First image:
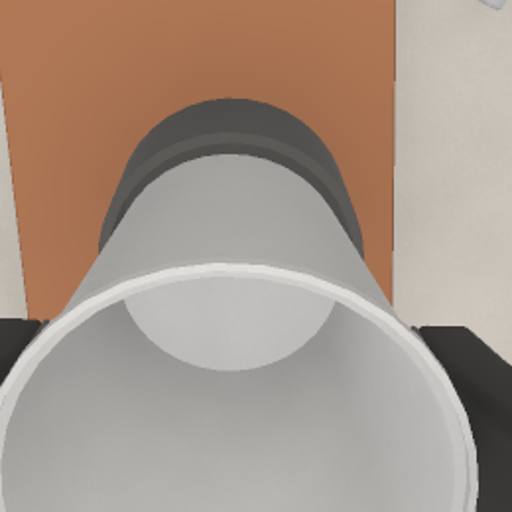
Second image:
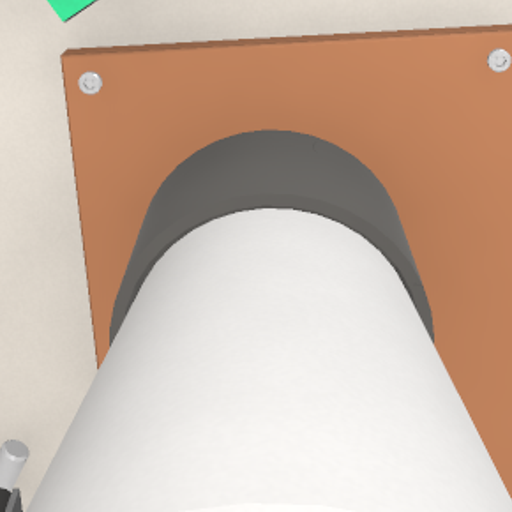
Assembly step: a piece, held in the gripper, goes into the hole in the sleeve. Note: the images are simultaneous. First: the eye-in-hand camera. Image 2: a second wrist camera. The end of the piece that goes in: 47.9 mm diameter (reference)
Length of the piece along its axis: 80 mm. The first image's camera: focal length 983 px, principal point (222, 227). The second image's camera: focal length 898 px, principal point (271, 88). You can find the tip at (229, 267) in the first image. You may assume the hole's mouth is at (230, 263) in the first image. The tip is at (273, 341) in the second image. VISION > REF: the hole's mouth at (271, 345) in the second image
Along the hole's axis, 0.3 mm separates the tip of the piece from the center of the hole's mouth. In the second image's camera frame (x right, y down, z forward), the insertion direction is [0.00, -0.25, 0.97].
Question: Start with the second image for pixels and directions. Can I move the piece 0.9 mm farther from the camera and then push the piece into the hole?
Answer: Yes. It's already straight, so go ahead.
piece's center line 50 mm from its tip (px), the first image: (228, 384)
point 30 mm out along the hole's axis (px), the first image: (229, 323)
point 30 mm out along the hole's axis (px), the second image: (271, 462)
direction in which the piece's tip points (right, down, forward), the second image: [0.00, -0.25, 0.97]
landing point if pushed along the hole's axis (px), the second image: (273, 340)
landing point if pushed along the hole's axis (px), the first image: (229, 267)
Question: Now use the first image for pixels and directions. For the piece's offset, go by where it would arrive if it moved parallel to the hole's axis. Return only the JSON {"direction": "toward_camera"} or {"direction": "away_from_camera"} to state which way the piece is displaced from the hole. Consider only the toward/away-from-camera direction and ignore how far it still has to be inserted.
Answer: {"direction": "away_from_camera"}
